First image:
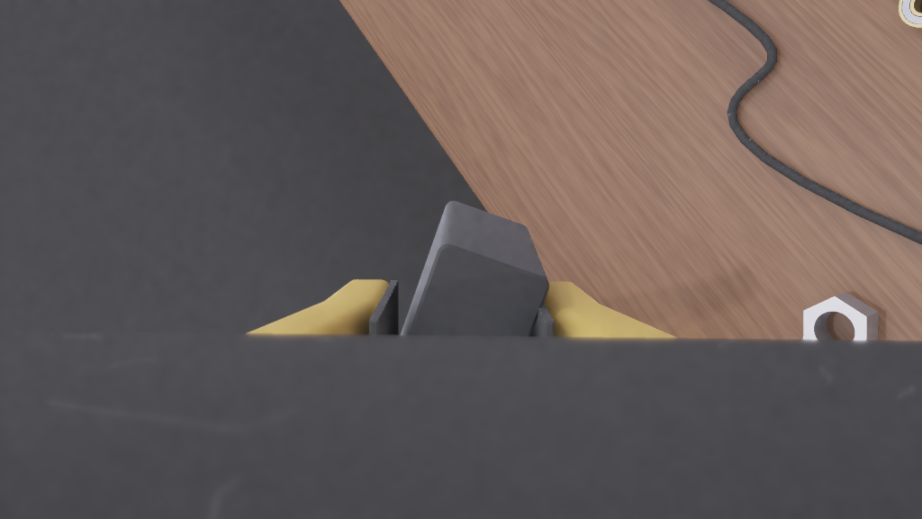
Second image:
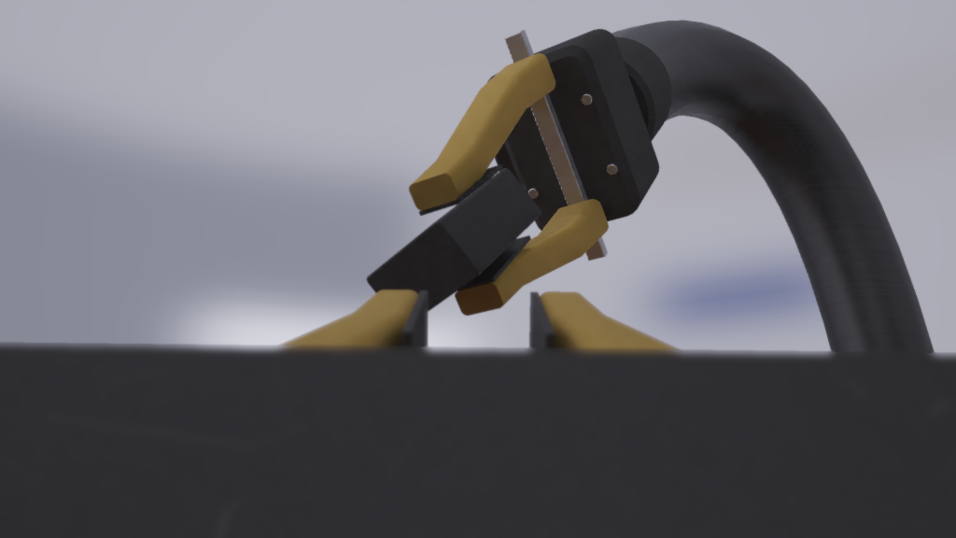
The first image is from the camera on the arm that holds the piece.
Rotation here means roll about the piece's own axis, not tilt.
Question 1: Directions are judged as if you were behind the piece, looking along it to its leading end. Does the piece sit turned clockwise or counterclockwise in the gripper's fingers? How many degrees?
Clockwise, 18.9 degrees
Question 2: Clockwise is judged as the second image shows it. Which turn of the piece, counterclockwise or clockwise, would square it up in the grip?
Clockwise
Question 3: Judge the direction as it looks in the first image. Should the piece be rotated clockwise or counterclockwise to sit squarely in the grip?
Counterclockwise
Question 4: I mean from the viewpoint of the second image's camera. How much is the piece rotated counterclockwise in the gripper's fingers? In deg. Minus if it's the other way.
+18.9
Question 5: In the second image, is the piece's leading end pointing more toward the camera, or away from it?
Toward
